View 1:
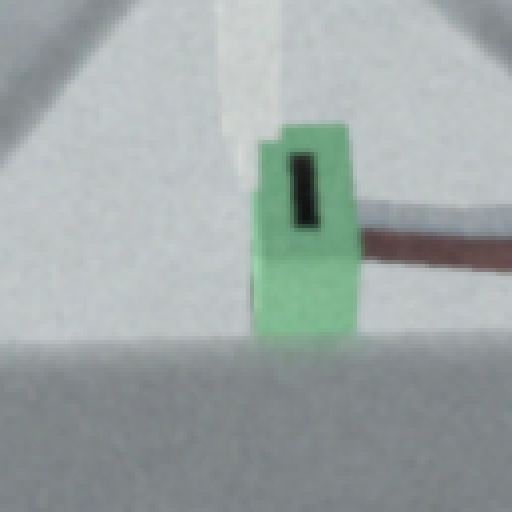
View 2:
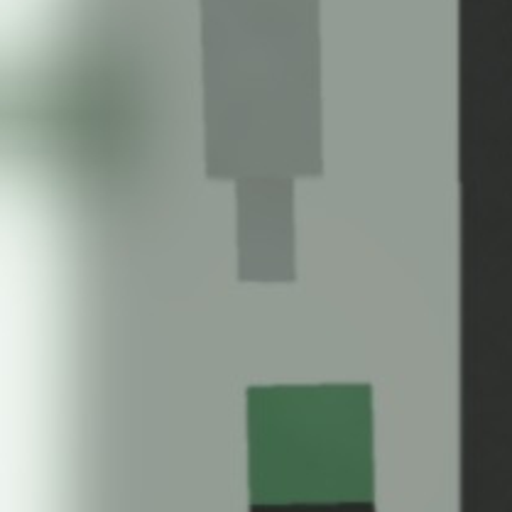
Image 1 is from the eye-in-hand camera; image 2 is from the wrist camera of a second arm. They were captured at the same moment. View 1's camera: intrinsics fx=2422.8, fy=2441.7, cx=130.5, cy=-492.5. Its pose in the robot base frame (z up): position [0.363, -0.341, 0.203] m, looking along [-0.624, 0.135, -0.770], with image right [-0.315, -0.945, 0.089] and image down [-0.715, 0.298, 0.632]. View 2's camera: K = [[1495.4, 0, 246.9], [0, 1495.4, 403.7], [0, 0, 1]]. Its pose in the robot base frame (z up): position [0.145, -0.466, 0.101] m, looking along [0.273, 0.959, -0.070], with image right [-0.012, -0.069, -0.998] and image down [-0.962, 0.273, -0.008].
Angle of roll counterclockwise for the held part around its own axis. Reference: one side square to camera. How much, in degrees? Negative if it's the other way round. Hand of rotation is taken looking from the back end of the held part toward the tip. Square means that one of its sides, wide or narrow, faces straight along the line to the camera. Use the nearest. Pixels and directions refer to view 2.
0

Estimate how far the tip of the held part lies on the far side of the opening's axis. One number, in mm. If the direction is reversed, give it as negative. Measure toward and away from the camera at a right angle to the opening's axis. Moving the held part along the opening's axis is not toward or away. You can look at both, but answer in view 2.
4.9

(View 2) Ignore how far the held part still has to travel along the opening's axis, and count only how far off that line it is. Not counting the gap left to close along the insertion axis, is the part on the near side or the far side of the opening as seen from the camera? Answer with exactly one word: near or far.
far

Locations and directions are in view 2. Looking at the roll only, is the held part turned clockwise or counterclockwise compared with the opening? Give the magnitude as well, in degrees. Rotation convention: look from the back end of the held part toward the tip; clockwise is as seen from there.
0 degrees

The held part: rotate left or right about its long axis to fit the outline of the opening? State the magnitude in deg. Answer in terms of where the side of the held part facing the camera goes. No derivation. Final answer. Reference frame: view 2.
0 degrees

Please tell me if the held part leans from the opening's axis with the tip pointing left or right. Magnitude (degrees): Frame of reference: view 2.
0 degrees

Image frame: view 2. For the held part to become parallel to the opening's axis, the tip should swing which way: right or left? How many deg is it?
0 degrees

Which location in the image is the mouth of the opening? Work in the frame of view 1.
[304, 190]

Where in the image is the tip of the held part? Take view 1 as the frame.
[247, 155]

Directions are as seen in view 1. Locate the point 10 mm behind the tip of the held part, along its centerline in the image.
[247, 80]

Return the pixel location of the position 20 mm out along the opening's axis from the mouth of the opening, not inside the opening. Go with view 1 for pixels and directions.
[308, 45]

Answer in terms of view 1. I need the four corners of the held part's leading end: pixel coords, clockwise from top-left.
[236, 120], [254, 120], [258, 191], [239, 191]

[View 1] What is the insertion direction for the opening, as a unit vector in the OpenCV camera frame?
[0.03, 0.75, 0.66]

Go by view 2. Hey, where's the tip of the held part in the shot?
[266, 282]

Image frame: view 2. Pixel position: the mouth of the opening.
[307, 384]

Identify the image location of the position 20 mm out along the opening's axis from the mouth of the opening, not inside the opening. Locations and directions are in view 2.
[302, 201]

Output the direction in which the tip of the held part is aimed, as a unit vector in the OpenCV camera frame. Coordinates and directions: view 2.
[0.03, 1.00, 0.01]

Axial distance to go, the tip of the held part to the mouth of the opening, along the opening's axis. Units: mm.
11.5 mm

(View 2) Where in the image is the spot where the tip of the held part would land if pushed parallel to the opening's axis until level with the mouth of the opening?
[269, 385]

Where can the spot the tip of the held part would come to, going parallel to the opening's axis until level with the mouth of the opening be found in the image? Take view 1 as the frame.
[247, 236]

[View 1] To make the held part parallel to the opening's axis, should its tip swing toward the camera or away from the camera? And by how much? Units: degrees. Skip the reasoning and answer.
0 degrees
